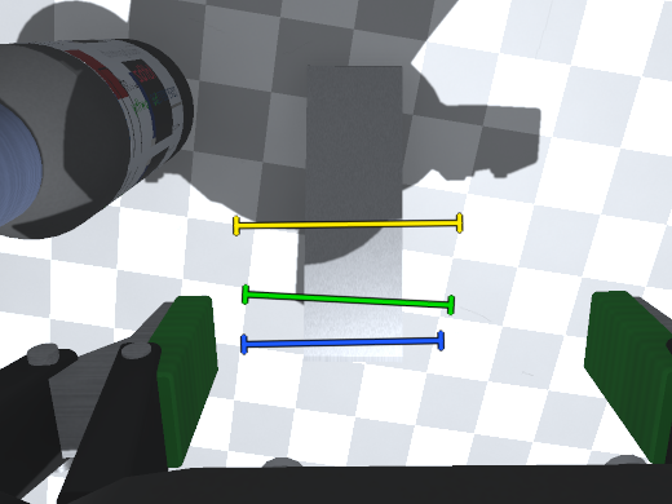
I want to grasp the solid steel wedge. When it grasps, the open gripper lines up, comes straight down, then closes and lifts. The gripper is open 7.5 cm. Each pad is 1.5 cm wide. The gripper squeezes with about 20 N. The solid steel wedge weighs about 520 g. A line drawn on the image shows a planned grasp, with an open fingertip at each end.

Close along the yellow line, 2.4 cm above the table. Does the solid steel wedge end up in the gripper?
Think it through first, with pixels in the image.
Open fingertips: [236, 225] and [459, 222]
Way in: clear.
The fingers overlap it by 0.3 cm from their tips.
Width at the pads: 3.2 cm
Once gripped, the pads press on it head-on.
Weight: about 520 g
Center of mass: [353, 241], 0.5 cm horizontally from the middle of where it's gripped
The pads can hold that.
Answer: Yes.
